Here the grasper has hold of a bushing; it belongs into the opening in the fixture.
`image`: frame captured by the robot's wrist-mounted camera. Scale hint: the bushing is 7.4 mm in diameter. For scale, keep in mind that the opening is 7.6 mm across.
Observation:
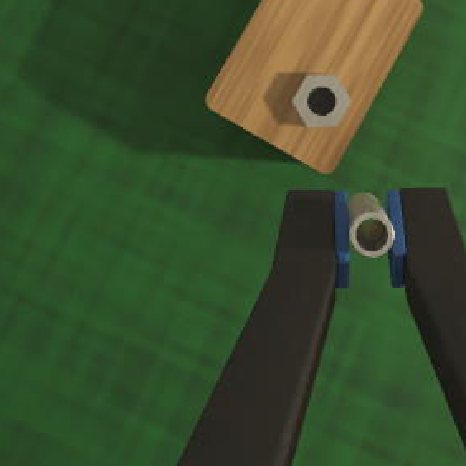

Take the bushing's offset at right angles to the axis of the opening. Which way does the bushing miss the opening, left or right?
right
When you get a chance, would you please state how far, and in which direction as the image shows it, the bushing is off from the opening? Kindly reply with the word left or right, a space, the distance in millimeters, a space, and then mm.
right 9 mm
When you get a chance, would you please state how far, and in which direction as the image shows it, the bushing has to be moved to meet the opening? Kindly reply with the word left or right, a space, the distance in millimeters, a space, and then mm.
left 9 mm
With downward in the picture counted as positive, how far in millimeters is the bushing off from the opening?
+23 mm
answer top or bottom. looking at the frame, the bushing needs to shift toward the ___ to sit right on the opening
top
